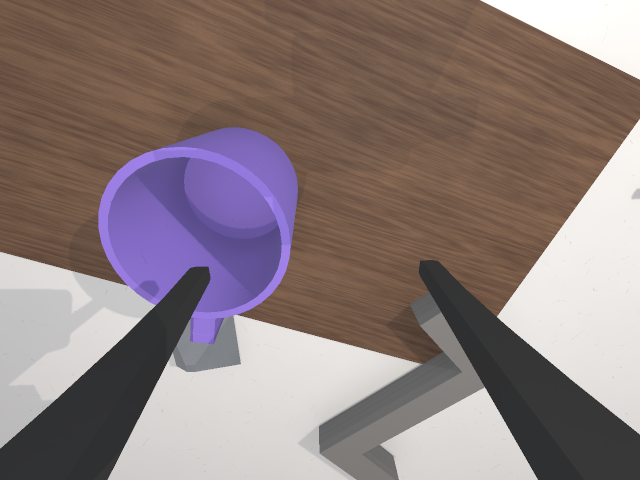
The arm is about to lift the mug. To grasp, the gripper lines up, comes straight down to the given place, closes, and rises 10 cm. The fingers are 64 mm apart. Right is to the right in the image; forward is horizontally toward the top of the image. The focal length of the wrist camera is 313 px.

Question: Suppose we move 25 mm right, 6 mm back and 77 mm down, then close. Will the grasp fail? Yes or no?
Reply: Yes

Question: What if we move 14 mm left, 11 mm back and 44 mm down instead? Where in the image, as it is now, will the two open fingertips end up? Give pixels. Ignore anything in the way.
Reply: [210, 244] and [353, 240]

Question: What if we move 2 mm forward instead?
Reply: [208, 267] and [420, 261]
